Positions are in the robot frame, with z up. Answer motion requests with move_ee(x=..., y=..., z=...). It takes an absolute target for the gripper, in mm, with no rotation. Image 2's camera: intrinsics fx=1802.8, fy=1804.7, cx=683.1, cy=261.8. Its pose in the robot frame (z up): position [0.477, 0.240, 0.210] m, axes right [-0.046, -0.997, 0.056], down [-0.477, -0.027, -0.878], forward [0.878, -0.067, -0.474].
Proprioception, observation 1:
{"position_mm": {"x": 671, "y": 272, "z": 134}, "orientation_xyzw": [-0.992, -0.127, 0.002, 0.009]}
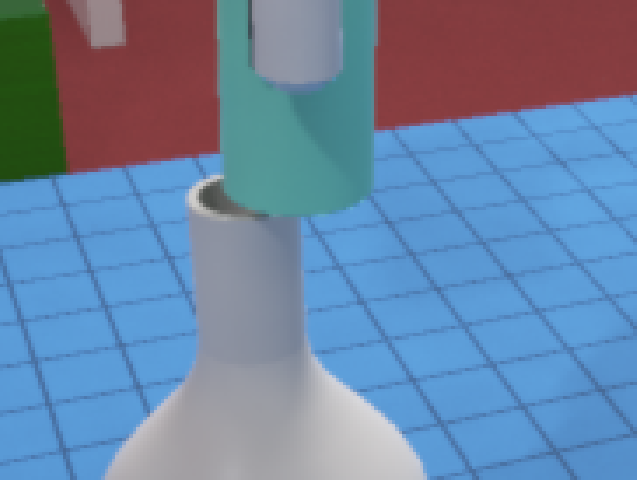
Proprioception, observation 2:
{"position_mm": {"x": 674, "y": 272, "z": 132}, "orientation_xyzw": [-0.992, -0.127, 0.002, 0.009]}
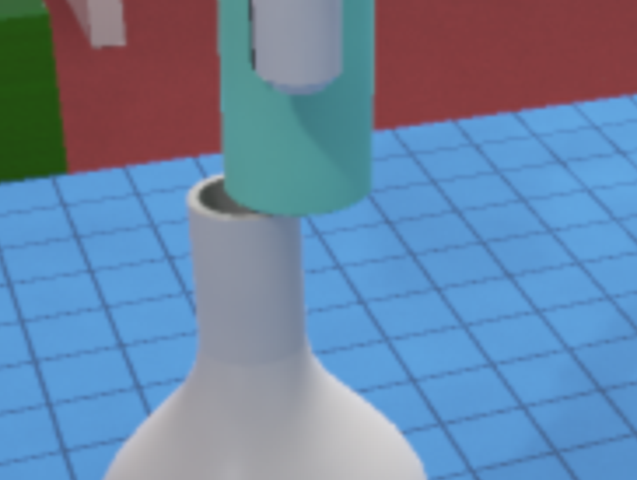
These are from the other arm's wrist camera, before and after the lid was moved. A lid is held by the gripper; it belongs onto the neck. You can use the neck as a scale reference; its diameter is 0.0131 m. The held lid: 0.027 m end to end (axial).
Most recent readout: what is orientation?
[-0.992, -0.127, 0.002, 0.009]
